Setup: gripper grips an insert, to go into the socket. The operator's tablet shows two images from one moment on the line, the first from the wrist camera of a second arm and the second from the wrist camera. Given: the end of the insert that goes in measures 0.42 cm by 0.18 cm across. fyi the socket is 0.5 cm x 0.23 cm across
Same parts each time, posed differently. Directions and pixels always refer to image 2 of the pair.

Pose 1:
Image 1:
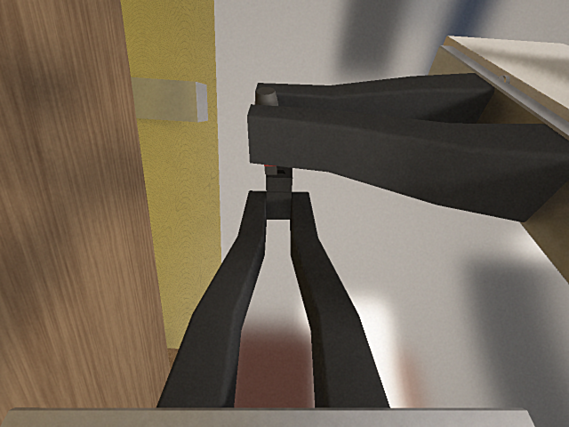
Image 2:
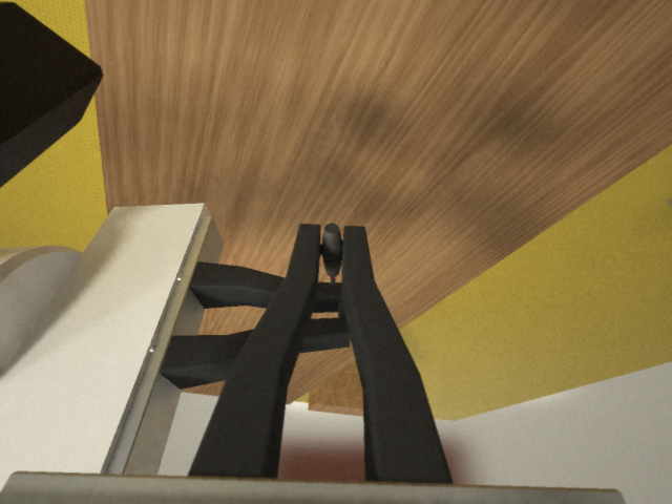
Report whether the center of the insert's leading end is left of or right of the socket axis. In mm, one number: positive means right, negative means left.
-7

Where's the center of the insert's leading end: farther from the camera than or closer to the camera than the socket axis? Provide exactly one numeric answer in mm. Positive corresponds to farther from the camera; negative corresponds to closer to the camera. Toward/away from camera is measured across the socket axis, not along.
2

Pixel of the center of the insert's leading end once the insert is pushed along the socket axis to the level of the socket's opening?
[332, 287]

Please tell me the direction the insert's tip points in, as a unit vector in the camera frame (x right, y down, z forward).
[0.01, 0.70, 0.72]

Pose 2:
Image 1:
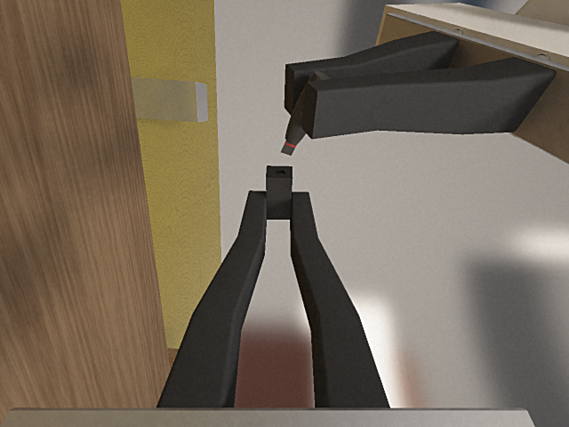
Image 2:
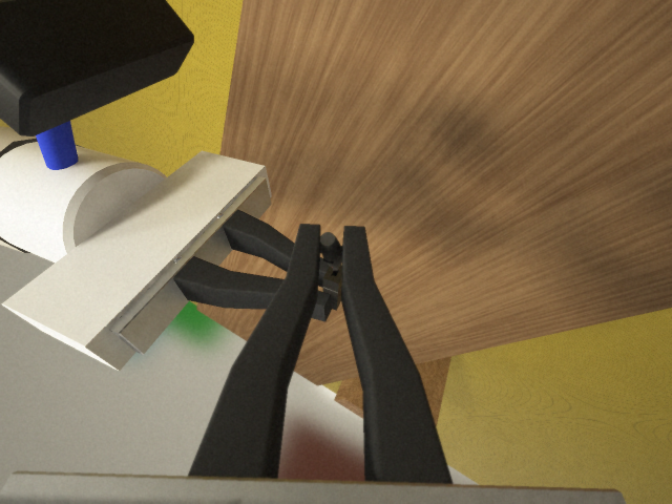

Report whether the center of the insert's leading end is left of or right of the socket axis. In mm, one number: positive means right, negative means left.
1

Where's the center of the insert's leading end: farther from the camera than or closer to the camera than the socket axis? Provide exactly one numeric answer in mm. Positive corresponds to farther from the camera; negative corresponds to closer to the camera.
-3

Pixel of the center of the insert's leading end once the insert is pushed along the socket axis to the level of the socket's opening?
[336, 277]

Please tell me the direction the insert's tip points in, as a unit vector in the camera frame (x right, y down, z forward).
[0.11, 0.38, 0.92]

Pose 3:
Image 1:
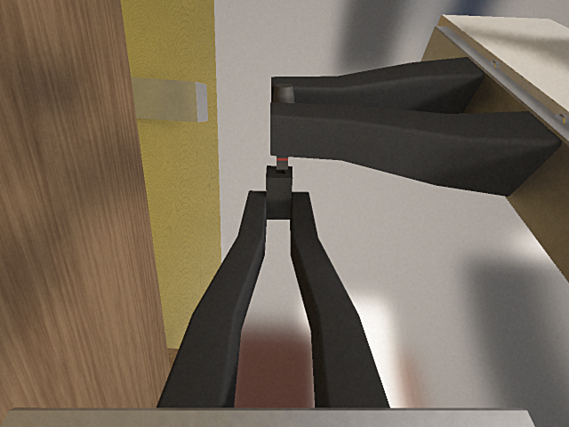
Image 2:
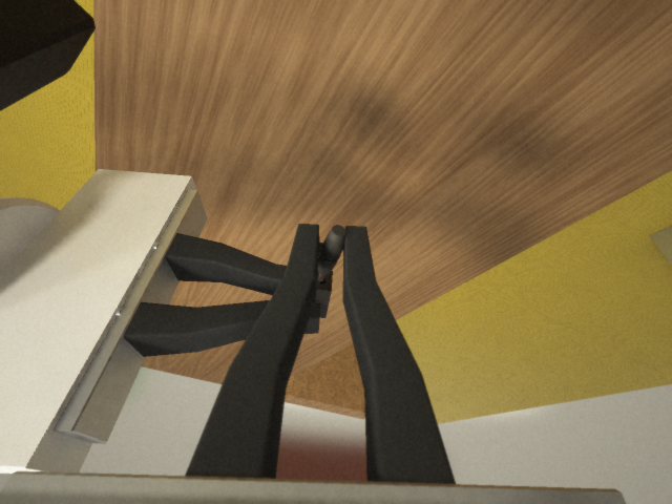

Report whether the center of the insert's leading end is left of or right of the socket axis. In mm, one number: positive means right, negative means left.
-1

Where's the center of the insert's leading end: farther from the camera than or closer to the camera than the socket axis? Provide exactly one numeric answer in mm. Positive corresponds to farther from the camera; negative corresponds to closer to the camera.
-1

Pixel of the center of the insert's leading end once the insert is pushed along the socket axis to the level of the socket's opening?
[320, 281]

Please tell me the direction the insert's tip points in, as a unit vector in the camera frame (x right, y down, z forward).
[-0.25, 0.63, 0.74]

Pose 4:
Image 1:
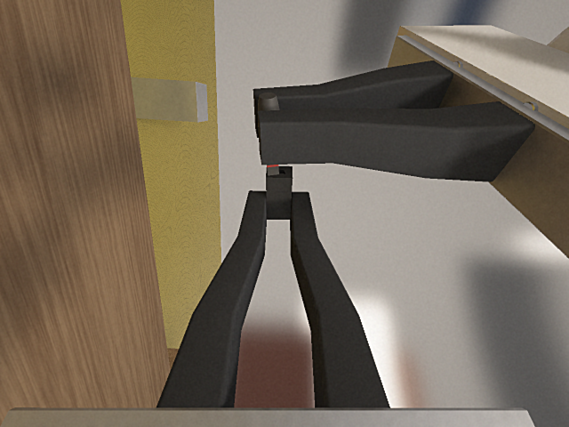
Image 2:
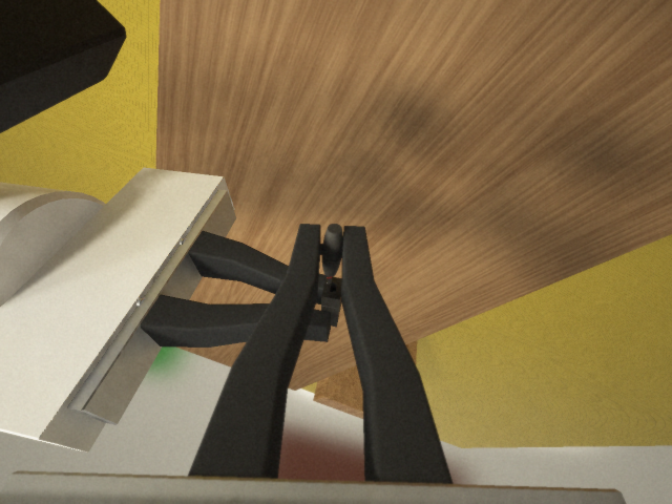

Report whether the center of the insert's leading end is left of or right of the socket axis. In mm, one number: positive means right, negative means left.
-2

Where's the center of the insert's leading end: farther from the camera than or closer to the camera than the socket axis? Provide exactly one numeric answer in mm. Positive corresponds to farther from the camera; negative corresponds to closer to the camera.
3

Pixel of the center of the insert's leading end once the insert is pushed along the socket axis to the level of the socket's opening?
[329, 281]

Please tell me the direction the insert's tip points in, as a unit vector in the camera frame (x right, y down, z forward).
[-0.08, 0.69, 0.72]
